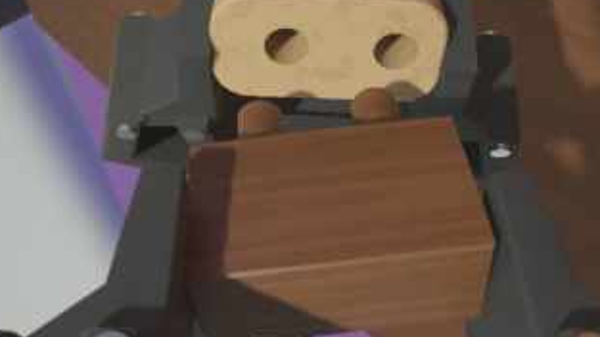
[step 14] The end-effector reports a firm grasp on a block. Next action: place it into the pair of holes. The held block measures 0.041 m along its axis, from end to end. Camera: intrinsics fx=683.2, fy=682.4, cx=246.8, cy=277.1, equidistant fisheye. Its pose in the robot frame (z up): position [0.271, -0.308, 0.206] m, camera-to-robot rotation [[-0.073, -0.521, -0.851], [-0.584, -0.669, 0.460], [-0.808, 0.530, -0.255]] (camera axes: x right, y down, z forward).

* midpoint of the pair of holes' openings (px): (341, 48)
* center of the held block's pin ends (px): (316, 109)
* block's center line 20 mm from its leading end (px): (328, 190)
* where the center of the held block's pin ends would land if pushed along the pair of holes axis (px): (315, 70)
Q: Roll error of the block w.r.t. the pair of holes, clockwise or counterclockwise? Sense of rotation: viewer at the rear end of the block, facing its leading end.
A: counterclockwise
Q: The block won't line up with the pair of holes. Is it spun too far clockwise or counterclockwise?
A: It's spun 7.7° too far counterclockwise.
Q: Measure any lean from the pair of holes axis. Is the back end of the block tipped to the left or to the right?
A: right
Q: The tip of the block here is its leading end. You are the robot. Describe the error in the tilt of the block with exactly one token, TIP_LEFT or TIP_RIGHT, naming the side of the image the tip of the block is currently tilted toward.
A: TIP_LEFT
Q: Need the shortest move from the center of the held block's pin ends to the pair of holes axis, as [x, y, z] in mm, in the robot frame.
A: [5.0, -2.6, -3.8]
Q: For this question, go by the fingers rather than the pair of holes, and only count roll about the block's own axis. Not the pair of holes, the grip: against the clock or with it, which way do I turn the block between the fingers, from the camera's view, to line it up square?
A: with
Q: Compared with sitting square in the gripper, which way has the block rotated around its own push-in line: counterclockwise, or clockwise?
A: It has rotated counterclockwise, by 7.7 degrees.
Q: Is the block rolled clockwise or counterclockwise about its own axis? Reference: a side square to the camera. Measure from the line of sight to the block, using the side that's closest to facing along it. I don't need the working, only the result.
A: clockwise
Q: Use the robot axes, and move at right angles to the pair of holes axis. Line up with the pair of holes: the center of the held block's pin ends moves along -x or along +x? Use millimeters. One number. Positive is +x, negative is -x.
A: 5.0
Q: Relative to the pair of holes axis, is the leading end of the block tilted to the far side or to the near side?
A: far side
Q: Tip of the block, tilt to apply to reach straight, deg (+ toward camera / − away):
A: 1.9°
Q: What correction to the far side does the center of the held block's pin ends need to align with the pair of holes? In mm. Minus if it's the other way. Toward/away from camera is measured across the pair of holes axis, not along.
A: -4.8
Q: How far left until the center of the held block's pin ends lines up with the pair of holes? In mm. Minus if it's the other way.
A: -4.8
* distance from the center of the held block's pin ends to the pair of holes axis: 6.8 mm
